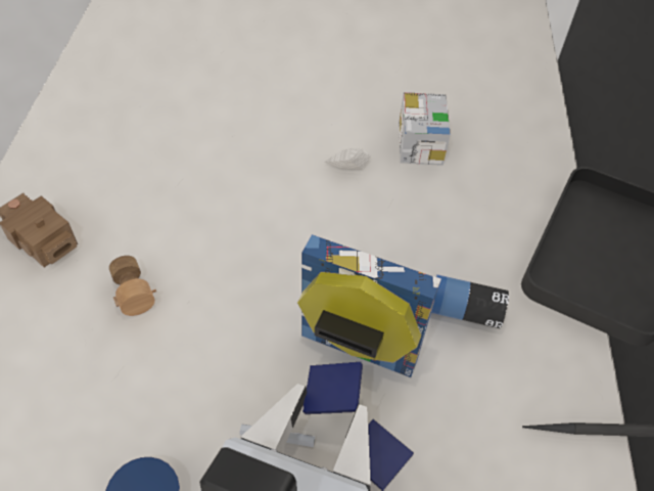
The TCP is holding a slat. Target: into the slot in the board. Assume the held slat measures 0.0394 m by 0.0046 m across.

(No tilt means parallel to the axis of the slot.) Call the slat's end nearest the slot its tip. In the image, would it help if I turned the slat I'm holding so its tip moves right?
Yes

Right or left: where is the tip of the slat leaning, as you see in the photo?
left

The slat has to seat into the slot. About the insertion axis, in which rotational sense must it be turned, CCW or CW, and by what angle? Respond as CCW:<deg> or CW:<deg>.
CW:23

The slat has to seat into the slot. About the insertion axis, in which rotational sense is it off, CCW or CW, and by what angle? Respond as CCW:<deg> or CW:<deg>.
CCW:23

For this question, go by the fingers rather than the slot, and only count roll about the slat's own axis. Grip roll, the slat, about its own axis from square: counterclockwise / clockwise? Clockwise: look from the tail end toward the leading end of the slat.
Counterclockwise

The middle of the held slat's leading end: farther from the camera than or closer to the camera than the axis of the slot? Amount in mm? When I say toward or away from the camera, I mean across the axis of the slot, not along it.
Farther, 9.6 mm

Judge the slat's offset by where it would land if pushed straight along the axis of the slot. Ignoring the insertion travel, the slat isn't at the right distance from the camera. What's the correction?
Bring it closer to the camera.
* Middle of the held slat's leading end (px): (336, 364)
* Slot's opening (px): (344, 342)
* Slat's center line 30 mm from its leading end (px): (331, 403)
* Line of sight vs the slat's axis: 62°
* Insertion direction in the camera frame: [0.38, -0.72, 0.58]
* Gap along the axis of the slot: 14.1 mm
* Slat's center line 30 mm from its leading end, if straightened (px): (319, 400)
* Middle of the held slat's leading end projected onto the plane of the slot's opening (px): (343, 348)
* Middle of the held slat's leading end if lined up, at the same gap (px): (337, 358)
